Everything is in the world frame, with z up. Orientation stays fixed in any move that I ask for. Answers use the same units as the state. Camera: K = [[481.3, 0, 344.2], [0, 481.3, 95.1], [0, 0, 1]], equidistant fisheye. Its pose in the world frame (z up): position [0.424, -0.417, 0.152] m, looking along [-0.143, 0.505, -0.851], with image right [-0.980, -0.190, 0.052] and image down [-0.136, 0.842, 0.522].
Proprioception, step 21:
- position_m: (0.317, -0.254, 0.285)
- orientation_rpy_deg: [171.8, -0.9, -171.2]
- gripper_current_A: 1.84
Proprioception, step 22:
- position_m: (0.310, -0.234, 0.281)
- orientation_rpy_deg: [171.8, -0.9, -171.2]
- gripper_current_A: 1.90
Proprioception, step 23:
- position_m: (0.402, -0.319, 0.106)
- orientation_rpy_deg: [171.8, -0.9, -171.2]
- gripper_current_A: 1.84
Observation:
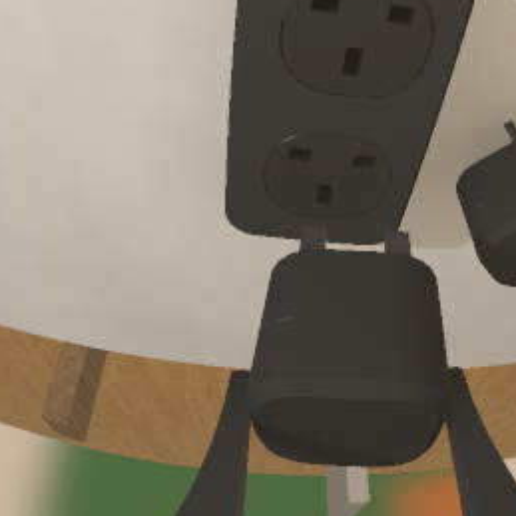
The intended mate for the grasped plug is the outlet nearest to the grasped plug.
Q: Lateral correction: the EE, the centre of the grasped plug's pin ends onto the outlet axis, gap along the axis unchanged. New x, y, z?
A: (0.407, -0.313, 0.106)
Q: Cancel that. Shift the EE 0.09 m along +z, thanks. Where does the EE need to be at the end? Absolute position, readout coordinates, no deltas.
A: (0.402, -0.319, 0.196)
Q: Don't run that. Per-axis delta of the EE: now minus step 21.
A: (0.085, -0.065, -0.179)
